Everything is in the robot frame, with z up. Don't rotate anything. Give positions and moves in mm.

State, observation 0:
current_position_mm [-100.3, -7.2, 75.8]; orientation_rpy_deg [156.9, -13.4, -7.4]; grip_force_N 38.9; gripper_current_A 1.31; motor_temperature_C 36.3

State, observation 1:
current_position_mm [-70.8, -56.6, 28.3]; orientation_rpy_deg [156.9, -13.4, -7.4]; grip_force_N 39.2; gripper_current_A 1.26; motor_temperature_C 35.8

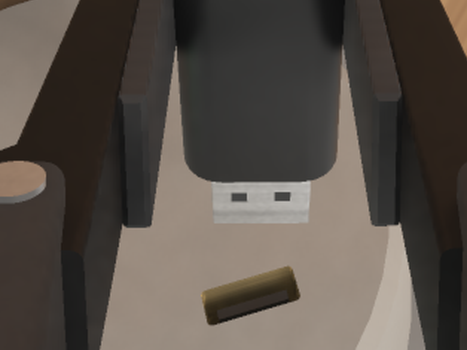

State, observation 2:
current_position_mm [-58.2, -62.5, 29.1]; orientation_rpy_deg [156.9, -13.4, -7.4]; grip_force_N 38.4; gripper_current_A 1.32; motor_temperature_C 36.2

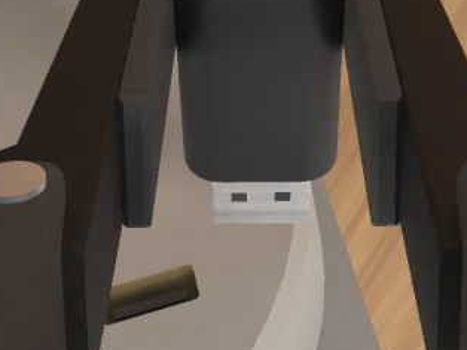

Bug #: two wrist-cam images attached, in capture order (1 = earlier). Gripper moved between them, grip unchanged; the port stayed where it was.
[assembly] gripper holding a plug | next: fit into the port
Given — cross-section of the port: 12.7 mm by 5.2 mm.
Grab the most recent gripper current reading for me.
1.32 A
